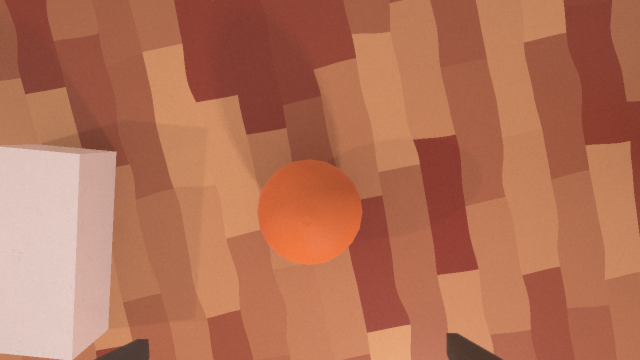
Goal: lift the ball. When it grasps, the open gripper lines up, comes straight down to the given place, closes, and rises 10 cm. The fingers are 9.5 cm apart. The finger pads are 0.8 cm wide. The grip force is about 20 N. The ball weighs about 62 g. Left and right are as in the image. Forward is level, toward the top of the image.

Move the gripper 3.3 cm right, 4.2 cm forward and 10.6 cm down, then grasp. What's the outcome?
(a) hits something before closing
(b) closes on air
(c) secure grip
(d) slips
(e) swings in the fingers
a
